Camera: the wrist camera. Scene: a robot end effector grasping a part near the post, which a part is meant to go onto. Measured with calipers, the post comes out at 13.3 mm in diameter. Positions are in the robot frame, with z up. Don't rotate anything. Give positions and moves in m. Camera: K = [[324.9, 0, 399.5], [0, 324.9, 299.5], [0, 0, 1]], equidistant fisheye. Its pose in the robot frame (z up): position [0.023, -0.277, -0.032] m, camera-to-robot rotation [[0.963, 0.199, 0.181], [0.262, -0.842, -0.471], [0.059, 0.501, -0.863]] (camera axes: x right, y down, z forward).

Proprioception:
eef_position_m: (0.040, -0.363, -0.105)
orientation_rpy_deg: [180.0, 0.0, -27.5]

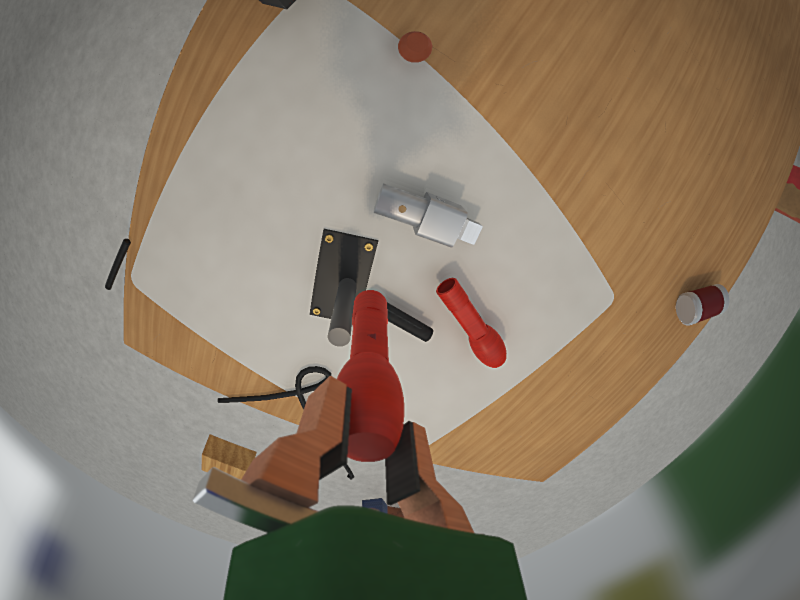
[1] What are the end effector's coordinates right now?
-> (0.040, -0.363, -0.105)
